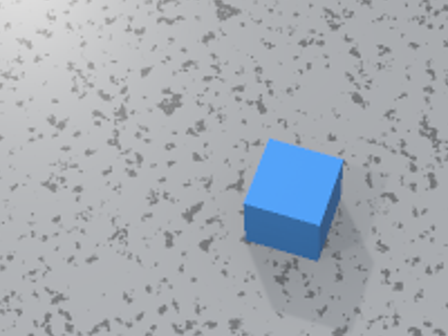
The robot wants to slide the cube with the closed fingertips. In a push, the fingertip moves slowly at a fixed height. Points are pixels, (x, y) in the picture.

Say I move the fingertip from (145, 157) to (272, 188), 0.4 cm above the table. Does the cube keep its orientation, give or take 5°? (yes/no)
no
